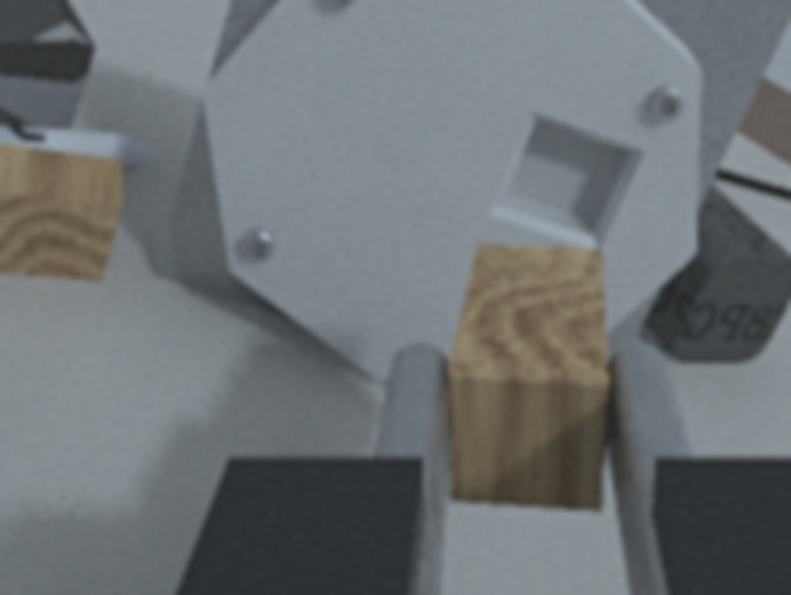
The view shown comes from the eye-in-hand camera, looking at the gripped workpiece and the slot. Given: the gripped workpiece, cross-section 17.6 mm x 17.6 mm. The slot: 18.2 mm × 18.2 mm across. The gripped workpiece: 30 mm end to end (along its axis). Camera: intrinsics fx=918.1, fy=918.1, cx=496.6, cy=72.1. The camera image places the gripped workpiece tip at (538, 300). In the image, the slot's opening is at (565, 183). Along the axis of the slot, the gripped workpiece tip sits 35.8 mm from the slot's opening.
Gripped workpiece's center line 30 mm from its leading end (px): (526, 443)
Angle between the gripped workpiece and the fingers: 5 deg
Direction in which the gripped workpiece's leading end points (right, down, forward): [0.09, -0.30, 0.95]
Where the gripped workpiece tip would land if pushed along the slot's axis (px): (530, 188)
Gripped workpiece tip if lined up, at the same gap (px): (582, 293)
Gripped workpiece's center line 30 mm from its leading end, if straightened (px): (548, 449)
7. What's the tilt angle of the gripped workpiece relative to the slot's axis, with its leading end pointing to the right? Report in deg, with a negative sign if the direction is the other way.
5
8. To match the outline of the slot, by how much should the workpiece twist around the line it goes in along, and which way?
Clockwise, 20°.
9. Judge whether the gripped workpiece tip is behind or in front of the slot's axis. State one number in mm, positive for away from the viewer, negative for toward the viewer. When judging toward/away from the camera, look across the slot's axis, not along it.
0
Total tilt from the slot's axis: 5 deg
